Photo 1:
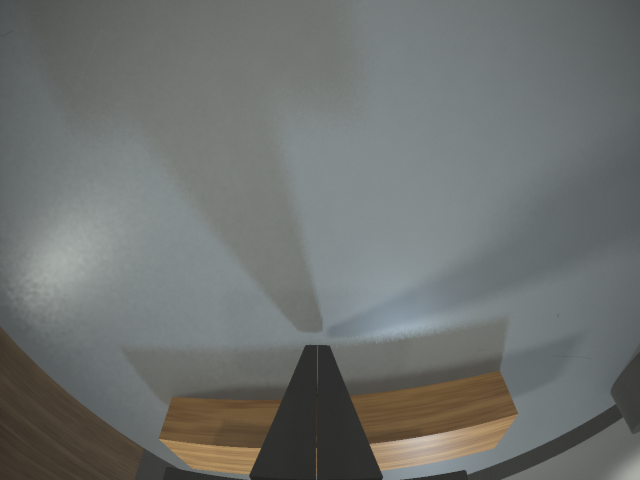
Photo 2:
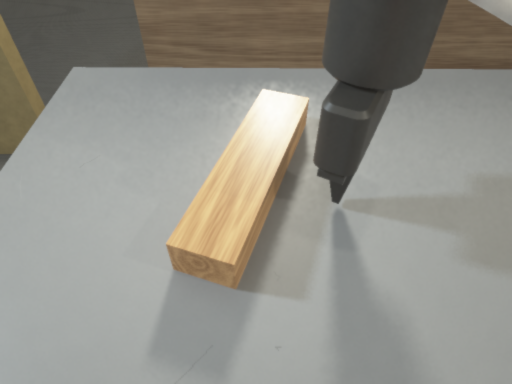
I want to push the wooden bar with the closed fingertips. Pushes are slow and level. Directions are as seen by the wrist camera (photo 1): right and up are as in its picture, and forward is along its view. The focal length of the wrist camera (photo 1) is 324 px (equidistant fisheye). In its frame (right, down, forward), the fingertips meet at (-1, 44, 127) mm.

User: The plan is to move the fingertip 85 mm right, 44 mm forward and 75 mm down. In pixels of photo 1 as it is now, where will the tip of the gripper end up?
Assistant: (450, 426)

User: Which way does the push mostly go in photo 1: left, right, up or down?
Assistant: right

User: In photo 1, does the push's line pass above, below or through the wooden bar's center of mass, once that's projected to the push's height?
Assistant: Above it

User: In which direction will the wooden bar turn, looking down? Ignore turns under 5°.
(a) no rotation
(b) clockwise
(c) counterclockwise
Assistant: b

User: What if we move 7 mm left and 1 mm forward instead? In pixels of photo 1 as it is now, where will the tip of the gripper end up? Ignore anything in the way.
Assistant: (300, 347)
